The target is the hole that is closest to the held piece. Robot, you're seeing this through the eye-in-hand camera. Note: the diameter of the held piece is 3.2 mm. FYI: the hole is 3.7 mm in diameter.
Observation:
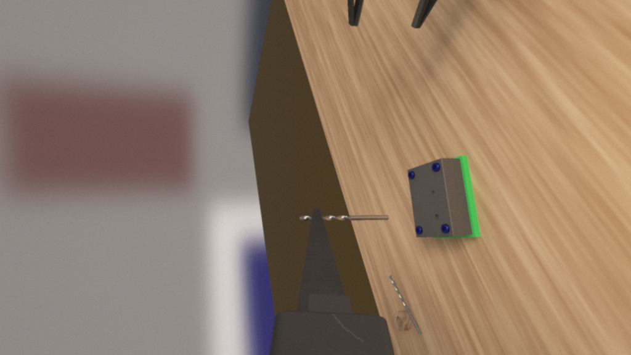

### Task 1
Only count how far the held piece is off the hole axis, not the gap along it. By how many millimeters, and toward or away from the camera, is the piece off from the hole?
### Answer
2.8 mm toward the camera.
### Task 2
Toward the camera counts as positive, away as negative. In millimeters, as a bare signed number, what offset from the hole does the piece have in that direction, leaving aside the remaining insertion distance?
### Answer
2.8
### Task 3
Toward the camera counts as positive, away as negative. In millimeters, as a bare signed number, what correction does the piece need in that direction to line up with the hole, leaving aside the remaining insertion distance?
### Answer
-2.8
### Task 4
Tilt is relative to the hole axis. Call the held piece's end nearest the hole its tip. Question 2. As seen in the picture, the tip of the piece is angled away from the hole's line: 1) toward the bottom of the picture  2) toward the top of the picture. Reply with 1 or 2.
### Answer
1
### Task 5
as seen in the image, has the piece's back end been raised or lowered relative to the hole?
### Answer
it's been raised.
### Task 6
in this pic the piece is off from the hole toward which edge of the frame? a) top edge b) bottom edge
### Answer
a
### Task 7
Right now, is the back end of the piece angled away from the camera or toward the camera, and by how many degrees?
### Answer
Away from the camera, 8.3 degrees
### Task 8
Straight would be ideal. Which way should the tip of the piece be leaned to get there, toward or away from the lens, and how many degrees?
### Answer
Away from the lens, 8.3°
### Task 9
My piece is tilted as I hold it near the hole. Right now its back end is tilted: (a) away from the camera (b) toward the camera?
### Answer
a
